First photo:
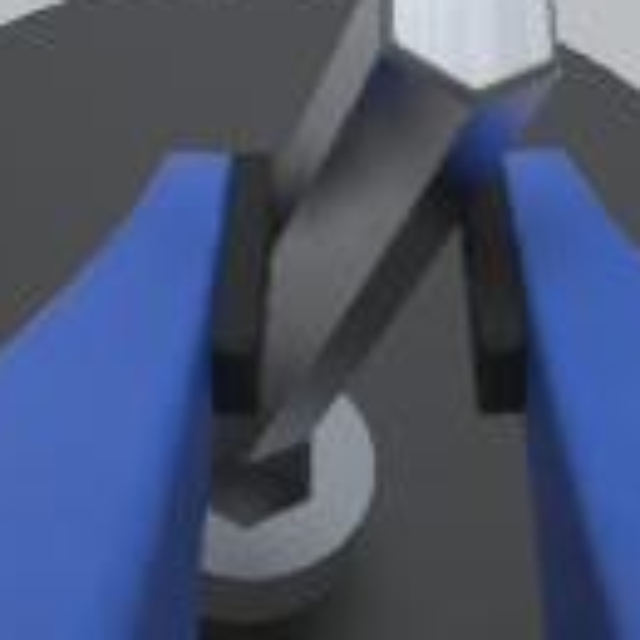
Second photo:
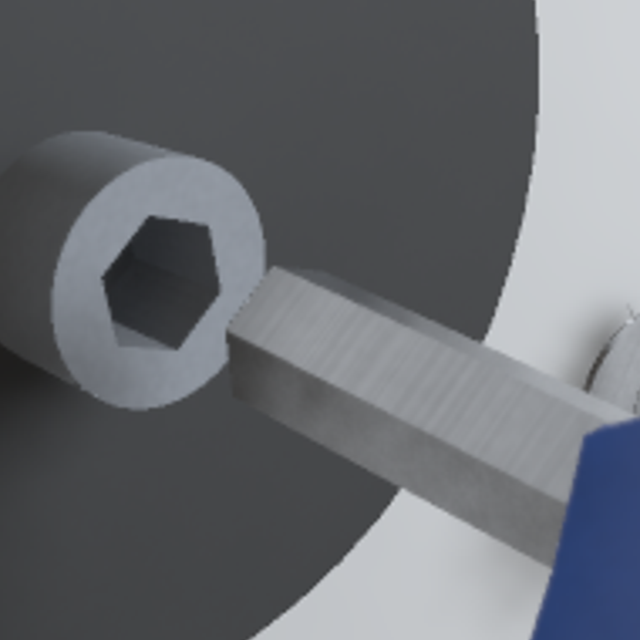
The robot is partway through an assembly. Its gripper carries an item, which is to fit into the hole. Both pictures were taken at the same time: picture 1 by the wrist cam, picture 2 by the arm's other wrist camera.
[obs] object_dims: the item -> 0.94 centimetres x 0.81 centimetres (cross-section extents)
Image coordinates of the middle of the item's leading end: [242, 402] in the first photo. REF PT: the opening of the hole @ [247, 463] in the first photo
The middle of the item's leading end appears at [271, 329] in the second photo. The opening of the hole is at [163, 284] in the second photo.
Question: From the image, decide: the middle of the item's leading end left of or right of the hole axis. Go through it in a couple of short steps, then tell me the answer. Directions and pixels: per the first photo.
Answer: Tip at [242, 402], hole at [247, 463]
Gap along the axis ≈ 13.0 mm
Pushed straight in, it lands at [235, 466]
Its miss has a component of 10.8 px left
Scale that way ≈ 14.81 px/mm
Offset = 10.8 / 14.81 = 0.7 mm
Answer: left
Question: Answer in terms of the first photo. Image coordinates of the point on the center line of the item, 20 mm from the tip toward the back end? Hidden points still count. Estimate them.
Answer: [315, 281]
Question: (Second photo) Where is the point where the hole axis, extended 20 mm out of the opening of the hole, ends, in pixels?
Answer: [357, 363]
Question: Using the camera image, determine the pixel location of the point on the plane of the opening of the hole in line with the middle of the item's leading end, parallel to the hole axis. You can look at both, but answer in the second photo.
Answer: [154, 281]
